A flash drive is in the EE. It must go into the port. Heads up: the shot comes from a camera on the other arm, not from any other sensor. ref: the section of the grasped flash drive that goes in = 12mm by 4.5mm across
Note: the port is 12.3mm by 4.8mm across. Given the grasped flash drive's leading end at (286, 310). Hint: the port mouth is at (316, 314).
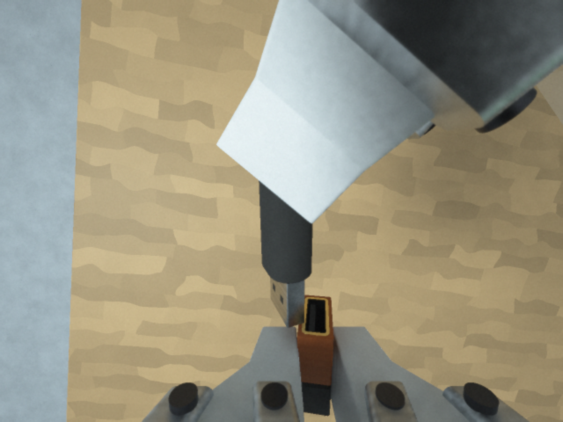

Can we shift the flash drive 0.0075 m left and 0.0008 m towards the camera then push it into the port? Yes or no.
No. That move goes the wrong way. Twist the flash drive 31 degrees clockwise, as seen from its tail end. Shift the flash drive 0.0075 m right and 0.0008 m towards the camera. Then slide it straight in.

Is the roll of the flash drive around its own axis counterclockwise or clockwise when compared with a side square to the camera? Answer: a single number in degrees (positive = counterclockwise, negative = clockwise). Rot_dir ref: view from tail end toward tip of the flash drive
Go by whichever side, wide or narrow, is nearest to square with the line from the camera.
+22

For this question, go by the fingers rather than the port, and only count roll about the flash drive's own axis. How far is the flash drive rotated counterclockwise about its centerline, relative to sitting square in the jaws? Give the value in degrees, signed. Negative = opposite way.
+31
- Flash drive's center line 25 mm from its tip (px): (285, 217)
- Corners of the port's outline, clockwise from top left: (307, 298), (325, 300), (326, 333), (304, 331)
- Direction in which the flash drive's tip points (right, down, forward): [0.01, 0.96, 0.27]

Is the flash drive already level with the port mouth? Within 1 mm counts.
Yes
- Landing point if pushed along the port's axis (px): (286, 311)
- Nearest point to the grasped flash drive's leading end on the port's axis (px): (316, 313)
